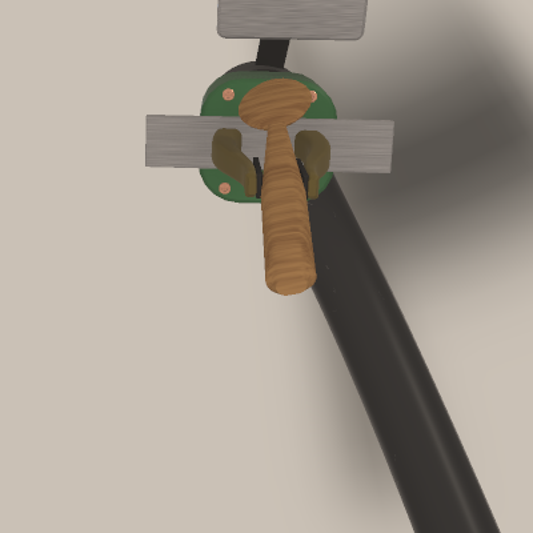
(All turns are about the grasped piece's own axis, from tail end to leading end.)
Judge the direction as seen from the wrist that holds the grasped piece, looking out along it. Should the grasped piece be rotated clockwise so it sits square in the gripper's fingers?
No

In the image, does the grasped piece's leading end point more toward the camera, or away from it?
Toward

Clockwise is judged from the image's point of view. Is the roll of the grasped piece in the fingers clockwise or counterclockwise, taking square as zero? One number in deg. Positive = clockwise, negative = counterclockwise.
-14

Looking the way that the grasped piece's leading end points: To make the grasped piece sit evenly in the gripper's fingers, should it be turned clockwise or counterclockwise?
Counterclockwise
